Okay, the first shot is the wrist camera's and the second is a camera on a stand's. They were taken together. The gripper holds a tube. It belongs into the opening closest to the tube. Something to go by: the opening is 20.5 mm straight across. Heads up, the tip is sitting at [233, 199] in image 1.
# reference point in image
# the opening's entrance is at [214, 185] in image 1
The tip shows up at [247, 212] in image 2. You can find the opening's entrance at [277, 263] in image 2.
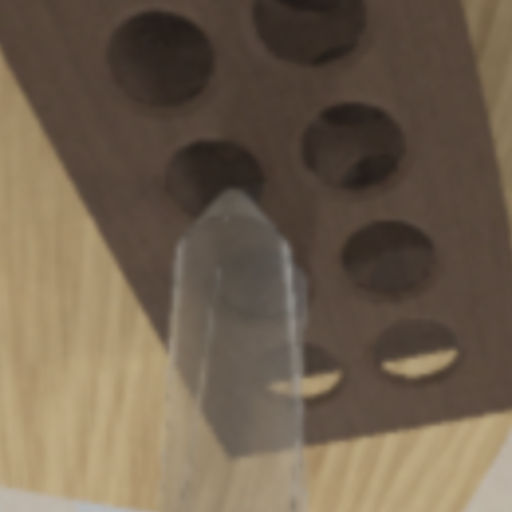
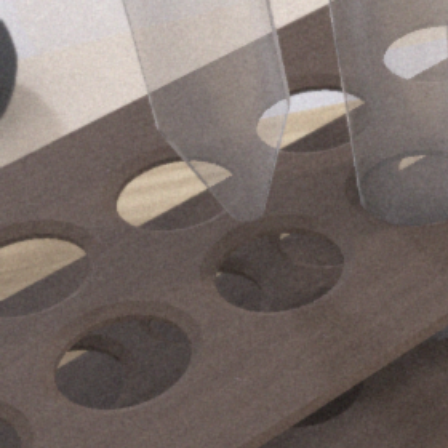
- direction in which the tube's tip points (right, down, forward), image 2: [0.10, 0.77, 0.64]
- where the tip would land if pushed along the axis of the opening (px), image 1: [236, 177]
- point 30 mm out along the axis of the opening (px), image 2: [243, 102]
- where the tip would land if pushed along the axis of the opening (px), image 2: [256, 250]

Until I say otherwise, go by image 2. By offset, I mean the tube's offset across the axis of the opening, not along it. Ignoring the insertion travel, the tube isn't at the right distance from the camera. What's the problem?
It's too far from the camera.
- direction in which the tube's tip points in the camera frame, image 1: [0.00, -0.66, 0.75]
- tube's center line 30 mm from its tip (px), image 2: [205, 37]
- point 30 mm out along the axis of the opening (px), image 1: [196, 283]

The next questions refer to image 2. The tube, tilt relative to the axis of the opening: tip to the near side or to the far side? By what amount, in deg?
near side, 5°

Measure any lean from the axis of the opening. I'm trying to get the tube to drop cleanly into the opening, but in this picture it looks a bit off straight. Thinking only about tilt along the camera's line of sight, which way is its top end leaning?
Away from the camera

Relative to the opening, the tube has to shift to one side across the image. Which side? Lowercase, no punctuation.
right

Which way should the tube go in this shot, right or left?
It should go right.
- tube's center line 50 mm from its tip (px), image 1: [233, 395]

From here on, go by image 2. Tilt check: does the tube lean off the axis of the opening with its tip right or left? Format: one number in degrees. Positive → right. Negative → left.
1

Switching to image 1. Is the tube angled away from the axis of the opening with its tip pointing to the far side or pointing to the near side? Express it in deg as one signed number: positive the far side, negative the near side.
1

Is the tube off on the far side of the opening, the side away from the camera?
No

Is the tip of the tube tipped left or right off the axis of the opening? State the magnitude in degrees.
left, 5°

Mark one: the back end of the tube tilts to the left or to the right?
right
